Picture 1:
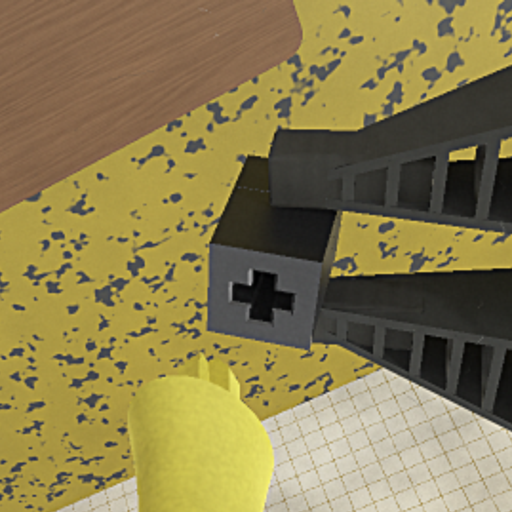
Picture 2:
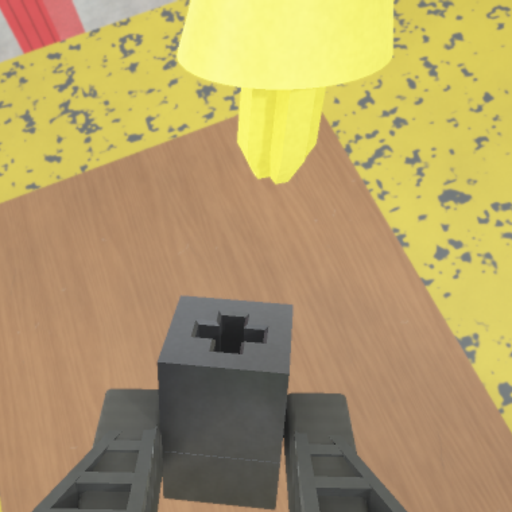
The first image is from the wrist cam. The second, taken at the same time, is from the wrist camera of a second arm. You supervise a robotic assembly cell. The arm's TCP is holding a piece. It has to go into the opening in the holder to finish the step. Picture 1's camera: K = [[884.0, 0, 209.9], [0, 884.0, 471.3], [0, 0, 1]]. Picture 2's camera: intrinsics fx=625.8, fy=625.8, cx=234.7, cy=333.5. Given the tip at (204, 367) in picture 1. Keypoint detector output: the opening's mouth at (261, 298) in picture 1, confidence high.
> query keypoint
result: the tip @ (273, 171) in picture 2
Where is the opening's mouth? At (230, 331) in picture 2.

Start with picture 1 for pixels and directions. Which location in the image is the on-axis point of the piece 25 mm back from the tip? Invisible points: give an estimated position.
(200, 505)
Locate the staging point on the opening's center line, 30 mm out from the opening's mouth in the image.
(213, 435)
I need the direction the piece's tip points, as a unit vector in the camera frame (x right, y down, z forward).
[0.02, -0.73, 0.68]
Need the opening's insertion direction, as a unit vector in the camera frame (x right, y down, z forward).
[0.25, -0.74, 0.63]
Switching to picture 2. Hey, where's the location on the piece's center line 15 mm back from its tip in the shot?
(287, 51)
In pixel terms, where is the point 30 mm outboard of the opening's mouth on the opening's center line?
(237, 112)
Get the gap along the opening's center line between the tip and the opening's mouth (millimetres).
22.2 mm
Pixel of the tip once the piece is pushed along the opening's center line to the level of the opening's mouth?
(263, 321)
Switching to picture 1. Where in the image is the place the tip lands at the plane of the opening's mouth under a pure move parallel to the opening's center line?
(241, 272)
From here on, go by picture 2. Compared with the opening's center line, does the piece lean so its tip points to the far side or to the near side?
Far side
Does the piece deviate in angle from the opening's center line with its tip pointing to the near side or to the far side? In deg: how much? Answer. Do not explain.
Far side, 14 degrees
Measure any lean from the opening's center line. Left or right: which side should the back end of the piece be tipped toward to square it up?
Left
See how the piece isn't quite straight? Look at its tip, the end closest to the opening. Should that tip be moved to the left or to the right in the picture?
Right
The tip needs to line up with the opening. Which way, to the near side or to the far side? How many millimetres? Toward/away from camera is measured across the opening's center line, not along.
Near side, 3.1 mm
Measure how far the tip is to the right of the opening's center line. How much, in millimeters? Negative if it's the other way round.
4.6
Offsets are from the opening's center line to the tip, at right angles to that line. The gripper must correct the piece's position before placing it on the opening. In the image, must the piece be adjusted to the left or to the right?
To the left
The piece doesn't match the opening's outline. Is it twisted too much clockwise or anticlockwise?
anticlockwise
